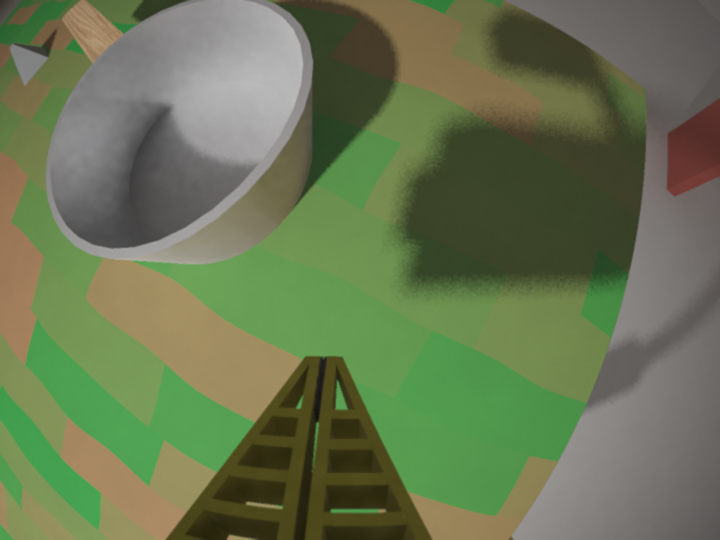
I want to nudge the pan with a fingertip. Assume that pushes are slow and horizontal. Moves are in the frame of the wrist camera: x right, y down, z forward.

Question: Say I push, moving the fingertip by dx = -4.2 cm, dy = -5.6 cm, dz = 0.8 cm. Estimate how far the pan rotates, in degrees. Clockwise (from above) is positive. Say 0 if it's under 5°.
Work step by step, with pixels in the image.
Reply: The push goes from (324, 362) to (201, 179).
In the image, it goes mostly up.
The center of mass is at (183, 131). Projected to the push's height, it's at (150, 95).
The push's line passes through the center of mass.
Pushing up, through the center of mass, slides it with almost no turn.
Answer: 0
